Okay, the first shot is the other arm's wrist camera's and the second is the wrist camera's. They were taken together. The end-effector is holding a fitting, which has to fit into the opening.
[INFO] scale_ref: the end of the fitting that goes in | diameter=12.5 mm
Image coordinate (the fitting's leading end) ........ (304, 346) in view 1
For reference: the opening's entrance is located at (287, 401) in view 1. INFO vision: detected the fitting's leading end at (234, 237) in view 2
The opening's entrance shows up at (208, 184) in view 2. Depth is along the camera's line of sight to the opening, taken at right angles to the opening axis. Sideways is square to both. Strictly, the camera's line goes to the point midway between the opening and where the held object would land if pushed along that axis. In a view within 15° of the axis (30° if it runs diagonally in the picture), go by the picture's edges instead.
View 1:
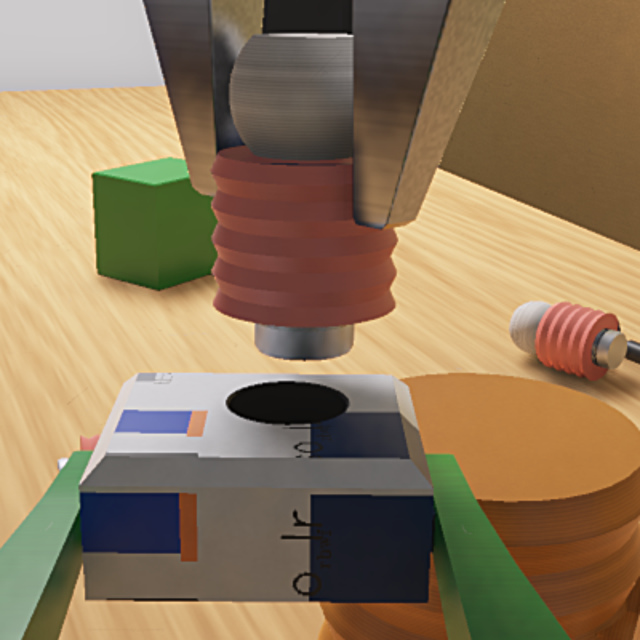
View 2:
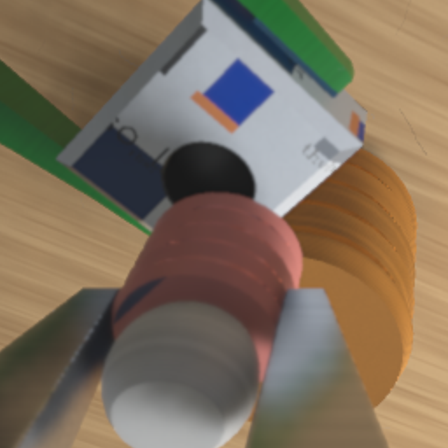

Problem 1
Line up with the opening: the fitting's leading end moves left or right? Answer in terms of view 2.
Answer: left
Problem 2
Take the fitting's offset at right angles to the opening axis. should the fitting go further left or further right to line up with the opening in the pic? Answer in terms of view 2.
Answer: further left
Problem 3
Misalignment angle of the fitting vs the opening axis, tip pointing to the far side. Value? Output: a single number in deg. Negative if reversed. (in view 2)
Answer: 0
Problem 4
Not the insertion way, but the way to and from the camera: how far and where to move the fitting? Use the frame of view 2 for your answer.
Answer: 4.4 mm closer to the camera
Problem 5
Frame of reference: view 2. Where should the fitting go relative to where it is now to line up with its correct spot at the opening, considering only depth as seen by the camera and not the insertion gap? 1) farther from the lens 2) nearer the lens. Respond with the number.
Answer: 2
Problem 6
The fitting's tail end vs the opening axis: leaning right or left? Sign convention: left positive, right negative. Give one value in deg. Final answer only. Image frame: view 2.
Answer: -1
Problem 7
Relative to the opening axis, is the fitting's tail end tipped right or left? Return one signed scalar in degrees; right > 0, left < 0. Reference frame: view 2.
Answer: 1
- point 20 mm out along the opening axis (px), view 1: (288, 238)
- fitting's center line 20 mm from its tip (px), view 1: (305, 187)
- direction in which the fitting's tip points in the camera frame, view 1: [-0.01, 0.96, 0.29]
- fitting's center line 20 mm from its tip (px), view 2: (204, 319)
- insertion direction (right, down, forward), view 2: [0.00, -0.50, 0.87]
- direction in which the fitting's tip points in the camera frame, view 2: [-0.01, -0.51, 0.86]
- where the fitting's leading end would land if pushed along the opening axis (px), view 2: (239, 222)
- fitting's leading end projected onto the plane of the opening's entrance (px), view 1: (303, 379)
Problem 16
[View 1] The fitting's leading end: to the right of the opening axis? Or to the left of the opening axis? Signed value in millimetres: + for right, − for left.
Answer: 1.9
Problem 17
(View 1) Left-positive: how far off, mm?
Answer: -1.9 mm
